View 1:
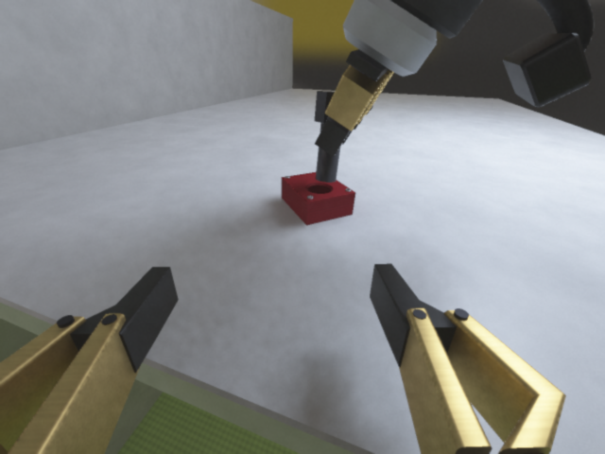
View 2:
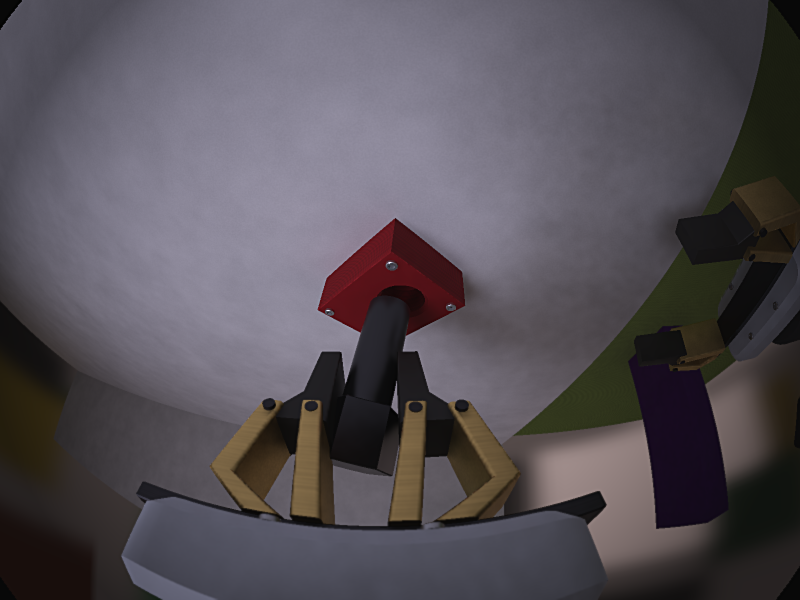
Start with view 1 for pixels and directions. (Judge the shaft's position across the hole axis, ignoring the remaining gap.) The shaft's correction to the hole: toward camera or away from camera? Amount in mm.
Toward camera, 4 mm.
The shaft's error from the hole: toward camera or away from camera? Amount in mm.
Away from camera, 4 mm.
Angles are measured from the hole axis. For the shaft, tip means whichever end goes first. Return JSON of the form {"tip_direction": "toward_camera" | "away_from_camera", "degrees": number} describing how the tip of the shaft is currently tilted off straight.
{"tip_direction": "toward_camera", "degrees": 6}
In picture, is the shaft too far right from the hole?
Yes
